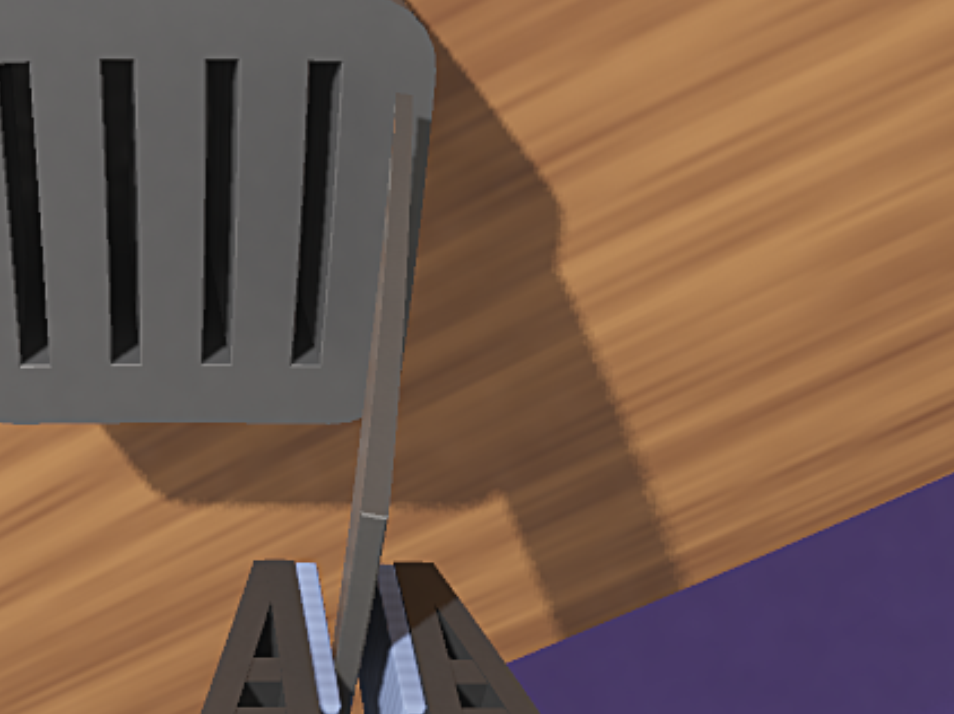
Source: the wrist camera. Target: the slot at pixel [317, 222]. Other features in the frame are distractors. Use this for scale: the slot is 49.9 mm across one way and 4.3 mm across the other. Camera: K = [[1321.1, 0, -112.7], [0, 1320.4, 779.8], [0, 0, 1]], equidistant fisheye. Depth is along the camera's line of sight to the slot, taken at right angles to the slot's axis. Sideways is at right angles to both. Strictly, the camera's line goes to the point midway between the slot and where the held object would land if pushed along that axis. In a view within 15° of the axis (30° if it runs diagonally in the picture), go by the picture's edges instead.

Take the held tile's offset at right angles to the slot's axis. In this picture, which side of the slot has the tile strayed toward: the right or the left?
It has strayed toward the right.
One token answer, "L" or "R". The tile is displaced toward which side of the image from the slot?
R
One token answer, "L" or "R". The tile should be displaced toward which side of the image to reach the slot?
L
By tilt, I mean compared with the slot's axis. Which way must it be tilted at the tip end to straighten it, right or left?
left
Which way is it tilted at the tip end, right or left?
right
